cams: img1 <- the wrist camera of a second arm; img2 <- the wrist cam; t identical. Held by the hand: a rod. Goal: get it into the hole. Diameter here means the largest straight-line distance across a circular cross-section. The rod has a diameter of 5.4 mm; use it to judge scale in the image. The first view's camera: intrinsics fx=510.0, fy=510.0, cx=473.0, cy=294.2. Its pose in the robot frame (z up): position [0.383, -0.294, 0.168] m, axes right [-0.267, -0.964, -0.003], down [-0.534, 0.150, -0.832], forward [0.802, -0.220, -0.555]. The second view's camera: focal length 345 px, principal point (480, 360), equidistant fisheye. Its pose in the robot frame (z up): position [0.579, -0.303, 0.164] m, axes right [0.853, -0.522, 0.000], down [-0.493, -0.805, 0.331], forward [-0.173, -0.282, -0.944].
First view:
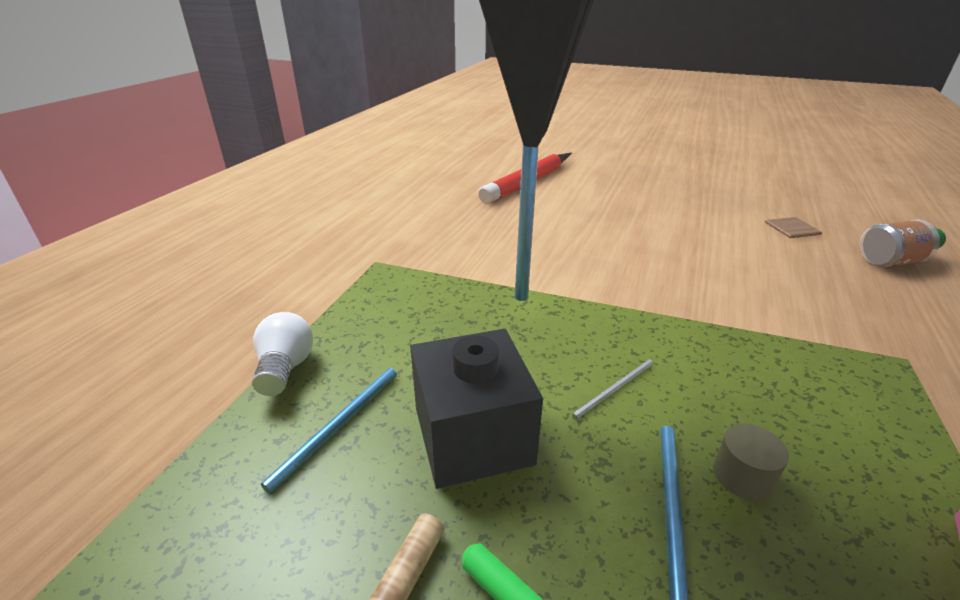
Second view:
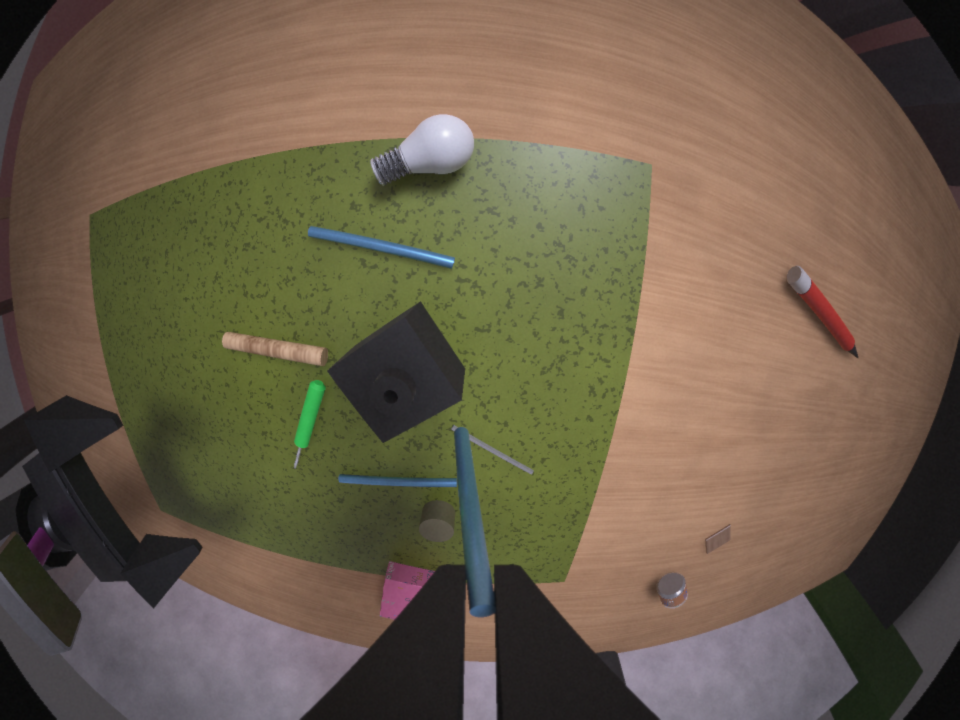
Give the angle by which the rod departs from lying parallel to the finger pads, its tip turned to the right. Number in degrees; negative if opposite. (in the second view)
-6
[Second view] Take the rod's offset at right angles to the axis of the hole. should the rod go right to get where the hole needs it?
no
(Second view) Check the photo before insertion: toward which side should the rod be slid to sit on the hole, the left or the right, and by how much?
The left, 29 mm
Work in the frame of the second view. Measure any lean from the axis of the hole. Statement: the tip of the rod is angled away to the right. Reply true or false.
false
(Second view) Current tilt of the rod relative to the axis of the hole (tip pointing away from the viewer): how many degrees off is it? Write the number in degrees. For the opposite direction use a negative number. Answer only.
3
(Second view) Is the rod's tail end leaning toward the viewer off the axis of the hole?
Yes
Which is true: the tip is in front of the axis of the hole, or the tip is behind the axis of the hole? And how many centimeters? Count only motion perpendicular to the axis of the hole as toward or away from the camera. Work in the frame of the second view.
Behind, 0.2 cm
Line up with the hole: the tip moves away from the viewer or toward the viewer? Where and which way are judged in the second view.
Toward
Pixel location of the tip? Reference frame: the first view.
(521, 297)
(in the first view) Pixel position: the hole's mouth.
(475, 349)
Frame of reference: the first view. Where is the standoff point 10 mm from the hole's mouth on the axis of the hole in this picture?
(475, 327)
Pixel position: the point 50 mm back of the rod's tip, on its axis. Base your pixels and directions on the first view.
(529, 170)
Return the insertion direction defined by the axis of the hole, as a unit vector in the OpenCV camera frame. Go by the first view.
[0.00, 0.83, 0.55]
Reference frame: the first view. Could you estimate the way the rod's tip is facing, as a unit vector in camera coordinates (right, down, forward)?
[-0.01, 0.88, 0.47]
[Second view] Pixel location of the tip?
(461, 433)
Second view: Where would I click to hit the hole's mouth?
(390, 396)
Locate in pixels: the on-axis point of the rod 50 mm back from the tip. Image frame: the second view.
(473, 534)
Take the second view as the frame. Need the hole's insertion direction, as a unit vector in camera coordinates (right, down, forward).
[0.00, -0.33, 0.94]
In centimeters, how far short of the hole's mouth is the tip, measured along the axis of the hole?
0.7 cm
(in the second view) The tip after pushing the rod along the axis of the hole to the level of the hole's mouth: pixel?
(462, 423)
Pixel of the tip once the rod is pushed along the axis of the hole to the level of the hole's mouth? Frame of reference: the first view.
(520, 312)
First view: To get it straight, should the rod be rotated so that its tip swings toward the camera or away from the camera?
Away from the camera
